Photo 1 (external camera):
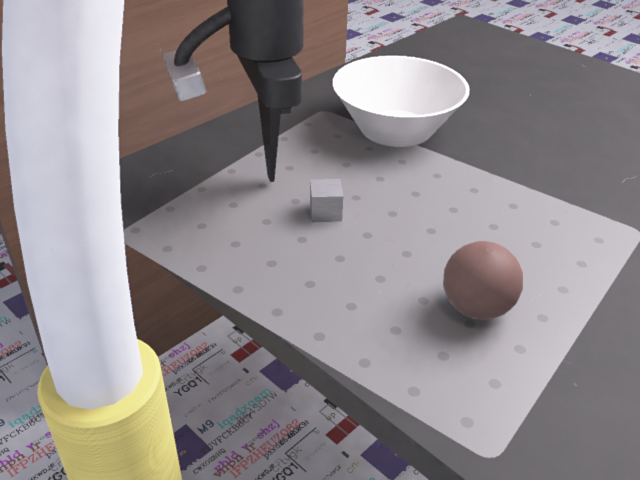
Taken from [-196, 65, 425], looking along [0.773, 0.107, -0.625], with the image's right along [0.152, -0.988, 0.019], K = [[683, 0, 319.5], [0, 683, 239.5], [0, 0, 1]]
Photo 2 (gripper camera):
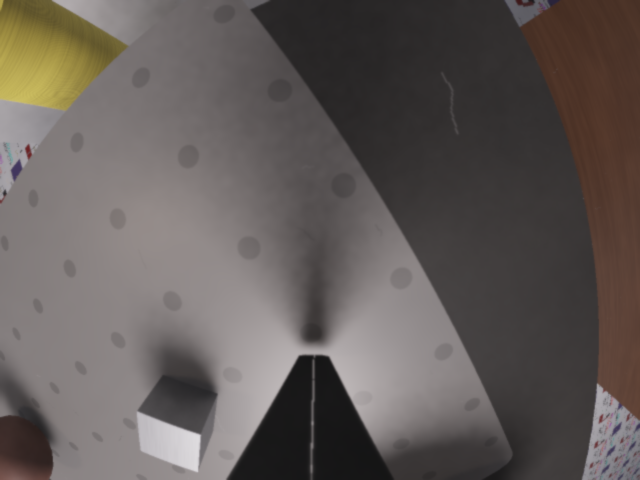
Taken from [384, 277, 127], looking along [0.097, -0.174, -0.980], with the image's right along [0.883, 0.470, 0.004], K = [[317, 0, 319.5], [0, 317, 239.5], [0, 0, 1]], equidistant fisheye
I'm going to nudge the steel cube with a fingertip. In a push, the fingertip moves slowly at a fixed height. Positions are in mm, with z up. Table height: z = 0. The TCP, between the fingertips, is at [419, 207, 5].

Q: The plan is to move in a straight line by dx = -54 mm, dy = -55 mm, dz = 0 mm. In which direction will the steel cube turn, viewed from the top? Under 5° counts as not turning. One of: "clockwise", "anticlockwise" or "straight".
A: anticlockwise

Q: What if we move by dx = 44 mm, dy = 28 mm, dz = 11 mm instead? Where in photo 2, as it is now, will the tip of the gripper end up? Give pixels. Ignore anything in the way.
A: [435, 358]
